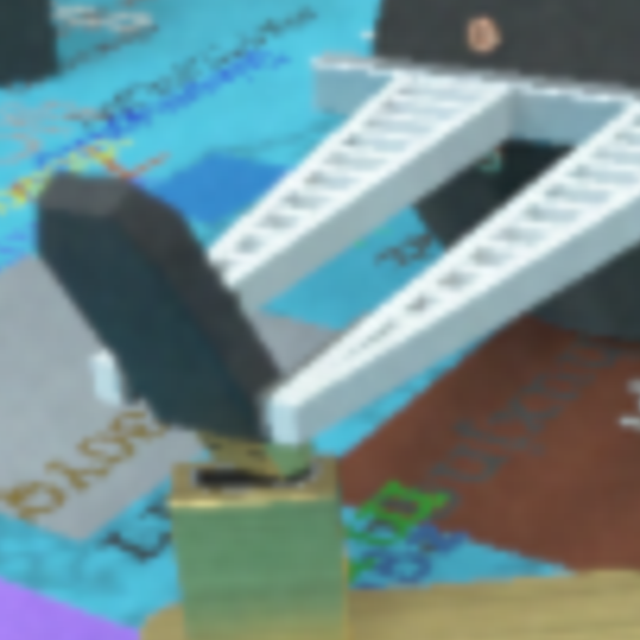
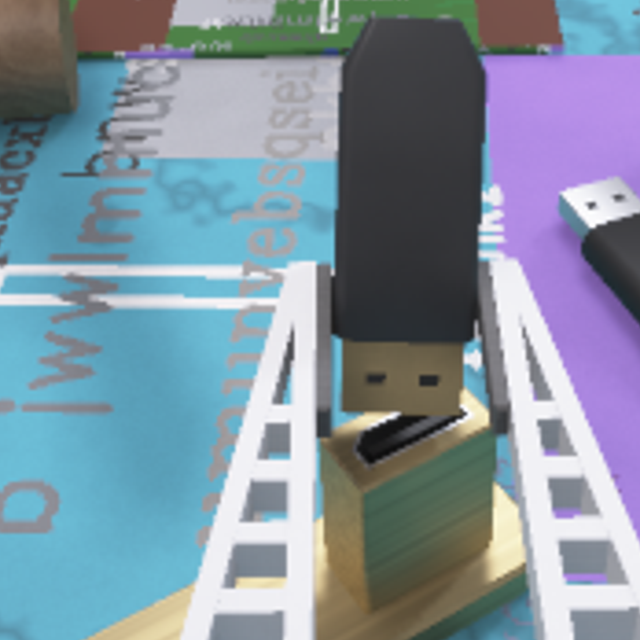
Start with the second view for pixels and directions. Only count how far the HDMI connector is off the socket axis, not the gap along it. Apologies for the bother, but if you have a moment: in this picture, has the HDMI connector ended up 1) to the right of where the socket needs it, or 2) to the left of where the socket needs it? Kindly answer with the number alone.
2

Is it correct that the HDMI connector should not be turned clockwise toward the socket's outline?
Yes

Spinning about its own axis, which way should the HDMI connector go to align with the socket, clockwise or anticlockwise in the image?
It should go anticlockwise.

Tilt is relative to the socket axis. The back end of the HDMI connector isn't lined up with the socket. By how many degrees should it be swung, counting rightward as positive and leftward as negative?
-2.4°

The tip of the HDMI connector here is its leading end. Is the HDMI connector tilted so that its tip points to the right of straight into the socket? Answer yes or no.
no

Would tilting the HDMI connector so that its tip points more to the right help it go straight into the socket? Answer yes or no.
yes

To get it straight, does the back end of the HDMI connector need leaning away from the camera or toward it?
Toward the camera

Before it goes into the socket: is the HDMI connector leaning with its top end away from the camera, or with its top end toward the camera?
away

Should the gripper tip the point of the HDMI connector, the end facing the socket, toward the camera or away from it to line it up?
Away from it
